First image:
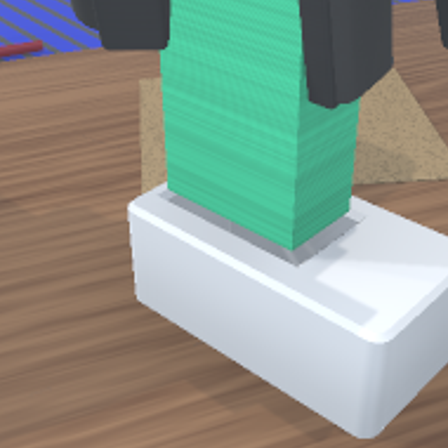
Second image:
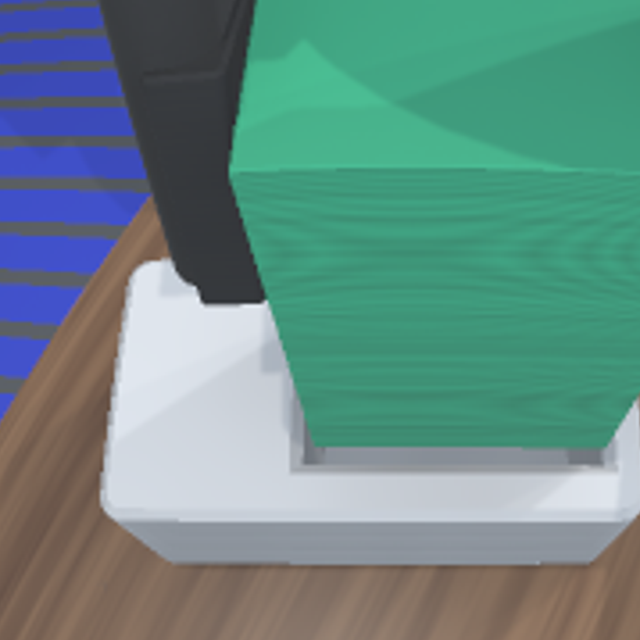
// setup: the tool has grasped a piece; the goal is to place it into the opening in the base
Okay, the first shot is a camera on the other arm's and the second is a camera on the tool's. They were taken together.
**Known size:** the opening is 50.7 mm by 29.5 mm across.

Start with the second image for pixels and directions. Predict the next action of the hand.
Move the piece 1.0 mm left. Then guide it straight in.
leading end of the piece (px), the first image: (256, 201)
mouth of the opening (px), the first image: (260, 205)
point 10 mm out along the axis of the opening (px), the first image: (261, 176)
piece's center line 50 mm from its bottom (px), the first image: (259, 39)
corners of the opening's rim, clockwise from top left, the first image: (165, 194), (230, 159), (359, 216), (296, 261)
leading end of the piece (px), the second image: (459, 373)
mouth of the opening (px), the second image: (453, 379)
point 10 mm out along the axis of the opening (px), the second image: (456, 353)
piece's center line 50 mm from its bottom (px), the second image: (481, 197)
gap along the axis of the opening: 1.4 mm
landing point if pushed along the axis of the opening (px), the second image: (459, 376)
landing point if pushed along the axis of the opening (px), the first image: (256, 204)
